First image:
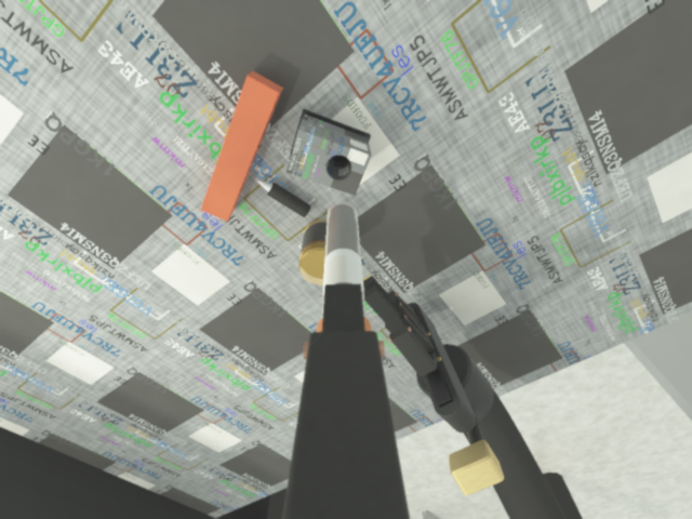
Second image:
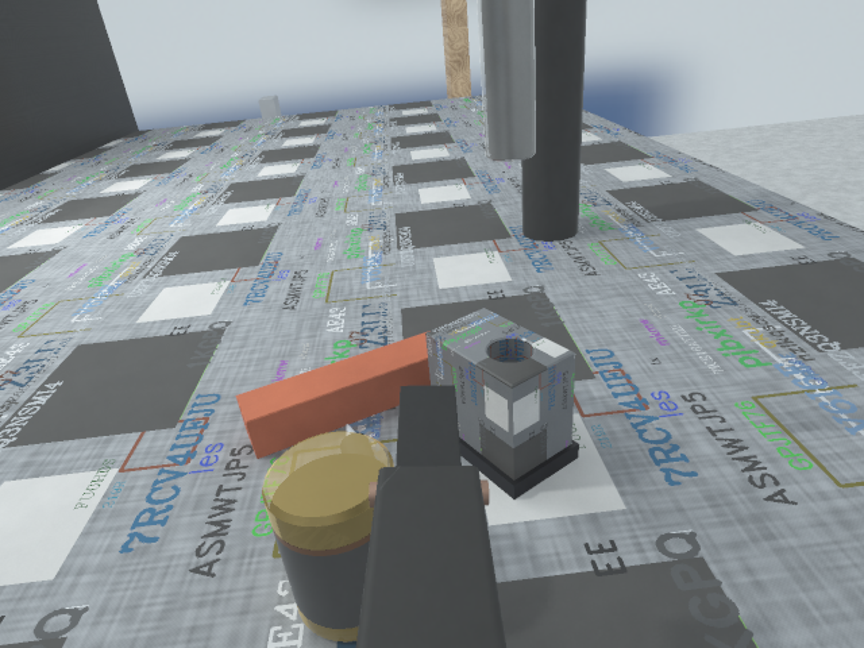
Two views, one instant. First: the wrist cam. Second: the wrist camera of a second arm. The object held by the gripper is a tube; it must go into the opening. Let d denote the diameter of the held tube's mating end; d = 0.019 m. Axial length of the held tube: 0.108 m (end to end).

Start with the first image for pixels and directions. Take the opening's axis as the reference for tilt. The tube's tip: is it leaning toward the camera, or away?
toward

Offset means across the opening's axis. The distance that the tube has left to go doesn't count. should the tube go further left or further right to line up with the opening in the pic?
further left

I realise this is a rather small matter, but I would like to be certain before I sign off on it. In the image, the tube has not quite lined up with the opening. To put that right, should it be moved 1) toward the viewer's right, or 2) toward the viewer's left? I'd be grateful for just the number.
2

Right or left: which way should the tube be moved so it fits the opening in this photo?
left
